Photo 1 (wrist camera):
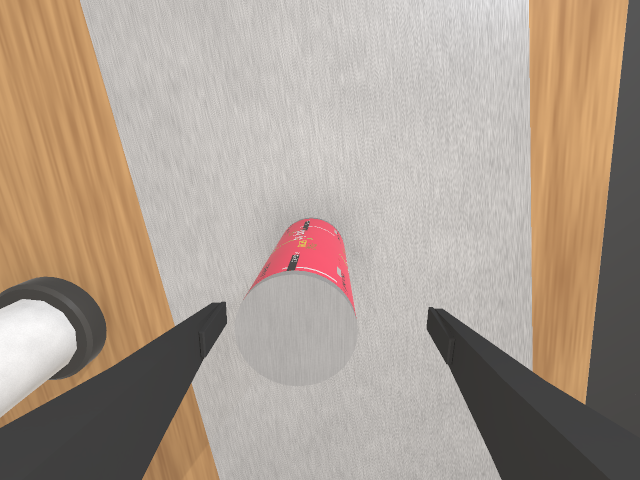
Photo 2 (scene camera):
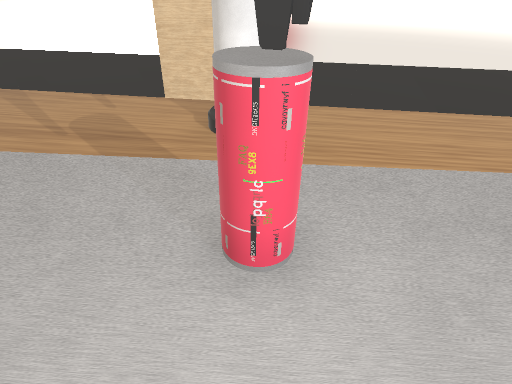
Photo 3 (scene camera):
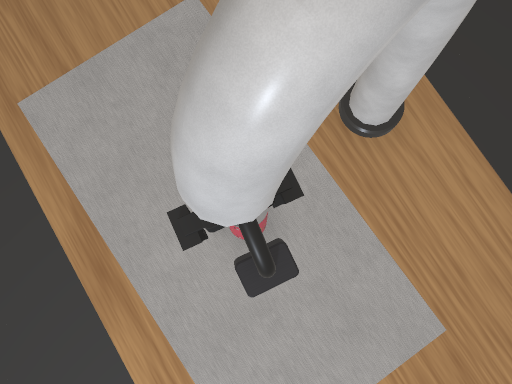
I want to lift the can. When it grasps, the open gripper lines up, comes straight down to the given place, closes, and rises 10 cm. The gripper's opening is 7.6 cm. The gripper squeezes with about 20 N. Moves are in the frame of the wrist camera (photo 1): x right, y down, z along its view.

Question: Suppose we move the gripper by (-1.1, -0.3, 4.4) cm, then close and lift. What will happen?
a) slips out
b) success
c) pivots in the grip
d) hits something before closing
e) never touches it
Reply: b
